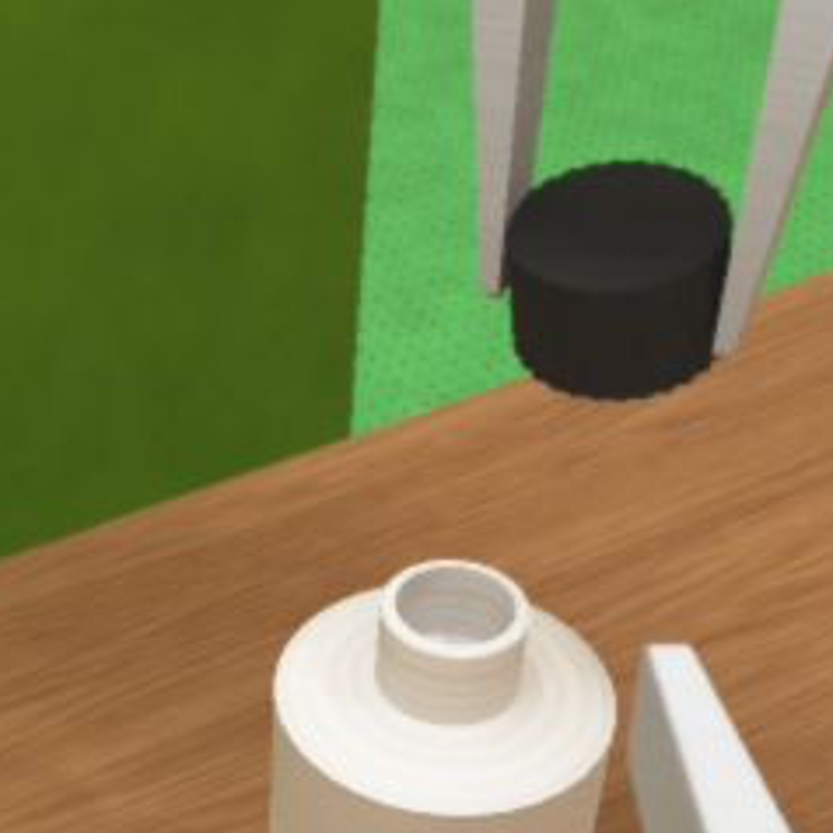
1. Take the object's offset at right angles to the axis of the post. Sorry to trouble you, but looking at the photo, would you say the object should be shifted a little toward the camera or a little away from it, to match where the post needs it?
toward
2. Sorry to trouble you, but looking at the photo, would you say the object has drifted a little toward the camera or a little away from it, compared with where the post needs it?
away
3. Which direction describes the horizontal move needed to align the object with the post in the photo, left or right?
Left
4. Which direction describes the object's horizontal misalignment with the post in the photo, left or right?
Right
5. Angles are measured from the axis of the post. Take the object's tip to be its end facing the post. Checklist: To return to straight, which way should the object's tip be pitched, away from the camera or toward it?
The tip should be pitched 7° toward the camera.
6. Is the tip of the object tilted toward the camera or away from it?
away
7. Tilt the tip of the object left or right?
Left
